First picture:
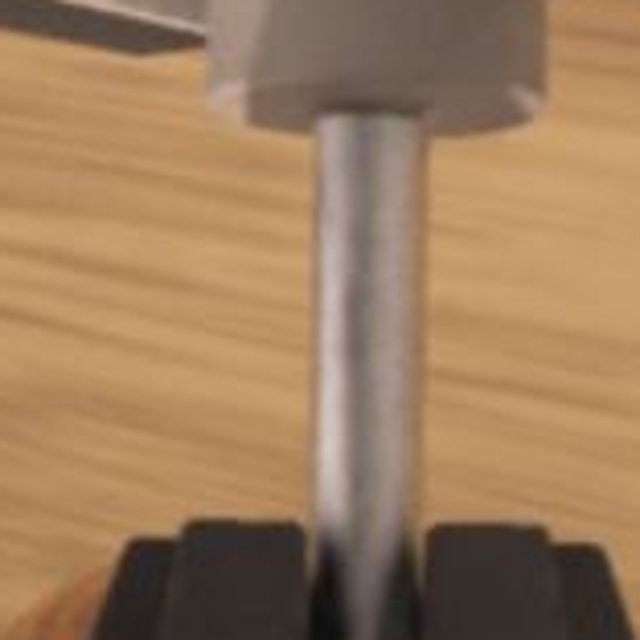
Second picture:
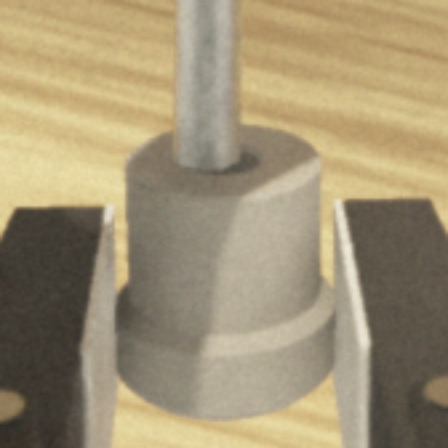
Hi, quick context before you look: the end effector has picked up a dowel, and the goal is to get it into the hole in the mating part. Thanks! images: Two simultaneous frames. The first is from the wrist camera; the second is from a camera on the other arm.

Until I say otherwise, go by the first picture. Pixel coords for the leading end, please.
(372, 115)

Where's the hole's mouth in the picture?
(376, 112)

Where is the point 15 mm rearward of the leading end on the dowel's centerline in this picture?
(368, 376)

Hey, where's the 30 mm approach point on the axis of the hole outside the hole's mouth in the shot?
(368, 621)

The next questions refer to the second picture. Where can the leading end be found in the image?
(207, 161)

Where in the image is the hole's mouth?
(223, 158)

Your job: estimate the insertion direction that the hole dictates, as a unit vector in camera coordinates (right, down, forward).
[-0.01, 0.96, 0.27]

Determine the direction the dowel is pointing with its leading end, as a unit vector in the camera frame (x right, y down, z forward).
[-0.03, 0.97, 0.23]

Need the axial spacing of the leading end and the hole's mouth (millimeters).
1

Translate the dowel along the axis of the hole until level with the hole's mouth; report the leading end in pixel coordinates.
(207, 168)

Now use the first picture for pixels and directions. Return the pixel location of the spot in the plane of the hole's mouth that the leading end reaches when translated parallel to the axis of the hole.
(372, 103)

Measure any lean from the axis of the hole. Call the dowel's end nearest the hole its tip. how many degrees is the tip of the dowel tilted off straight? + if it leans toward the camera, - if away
+2.5°

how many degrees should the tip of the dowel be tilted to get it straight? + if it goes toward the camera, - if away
-2.5°

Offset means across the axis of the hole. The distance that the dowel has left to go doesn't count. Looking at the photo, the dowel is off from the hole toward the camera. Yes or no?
Yes

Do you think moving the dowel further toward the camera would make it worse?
Yes

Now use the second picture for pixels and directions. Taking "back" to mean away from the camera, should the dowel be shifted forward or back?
back

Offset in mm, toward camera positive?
3 mm
